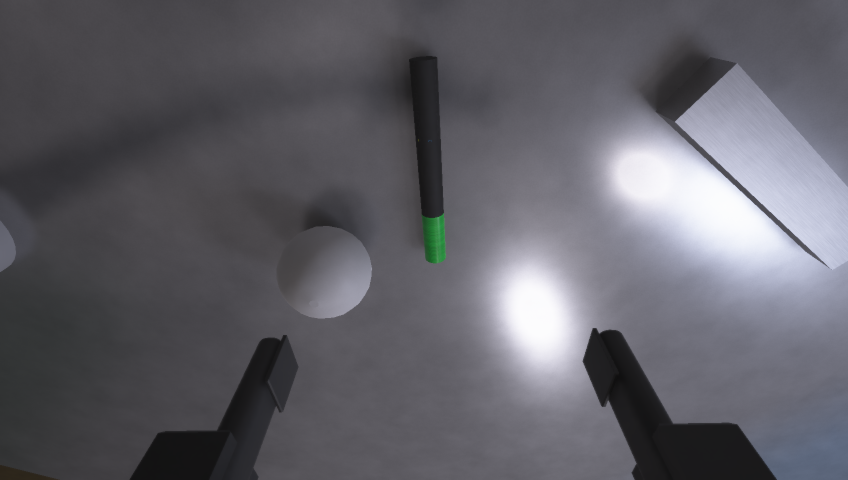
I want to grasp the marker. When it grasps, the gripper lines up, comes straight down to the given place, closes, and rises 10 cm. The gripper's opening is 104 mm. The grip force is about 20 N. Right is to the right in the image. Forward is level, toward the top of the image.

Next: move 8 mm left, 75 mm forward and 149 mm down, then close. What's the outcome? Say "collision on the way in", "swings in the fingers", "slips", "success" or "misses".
success

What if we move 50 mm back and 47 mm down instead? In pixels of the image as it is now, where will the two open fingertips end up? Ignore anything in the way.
(337, 342) and (531, 337)

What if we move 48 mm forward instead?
(259, 238) and (630, 227)

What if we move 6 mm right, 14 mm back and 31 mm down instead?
(332, 316) and (566, 310)

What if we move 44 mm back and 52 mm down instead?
(338, 327) and (531, 322)
